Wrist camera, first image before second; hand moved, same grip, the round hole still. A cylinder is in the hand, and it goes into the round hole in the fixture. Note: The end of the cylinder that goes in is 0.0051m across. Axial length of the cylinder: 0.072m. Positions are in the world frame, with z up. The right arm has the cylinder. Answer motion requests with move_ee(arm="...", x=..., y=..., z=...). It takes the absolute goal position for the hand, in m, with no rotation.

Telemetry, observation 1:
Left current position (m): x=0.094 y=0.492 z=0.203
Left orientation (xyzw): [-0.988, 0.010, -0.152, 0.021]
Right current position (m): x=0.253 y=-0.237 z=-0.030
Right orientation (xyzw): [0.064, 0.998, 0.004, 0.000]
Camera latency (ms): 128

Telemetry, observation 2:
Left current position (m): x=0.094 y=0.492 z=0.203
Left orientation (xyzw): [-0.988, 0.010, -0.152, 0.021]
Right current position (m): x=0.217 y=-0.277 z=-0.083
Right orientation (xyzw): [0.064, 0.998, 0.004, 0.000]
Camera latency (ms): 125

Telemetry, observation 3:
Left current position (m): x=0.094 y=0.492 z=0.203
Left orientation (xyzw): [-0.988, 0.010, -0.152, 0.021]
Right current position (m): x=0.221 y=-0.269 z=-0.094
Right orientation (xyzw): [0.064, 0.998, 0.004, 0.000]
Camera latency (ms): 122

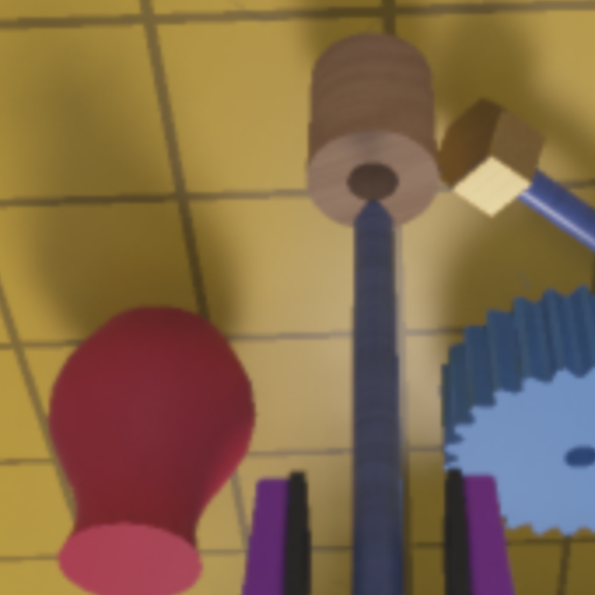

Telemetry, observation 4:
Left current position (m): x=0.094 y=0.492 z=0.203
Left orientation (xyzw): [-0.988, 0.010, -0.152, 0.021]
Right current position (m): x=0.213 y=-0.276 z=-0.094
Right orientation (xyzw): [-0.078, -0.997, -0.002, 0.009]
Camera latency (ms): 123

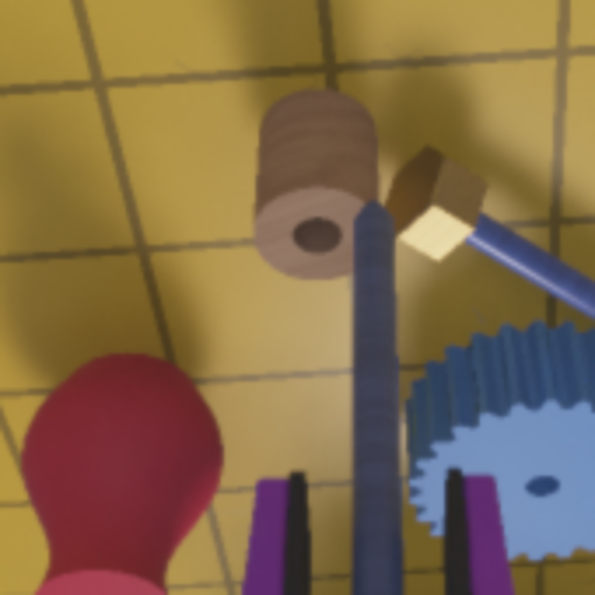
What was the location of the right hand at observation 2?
x=0.217 y=-0.277 z=-0.083

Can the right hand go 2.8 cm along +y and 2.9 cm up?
move_ee(arm="right", x=0.213, y=-0.248, z=-0.065)
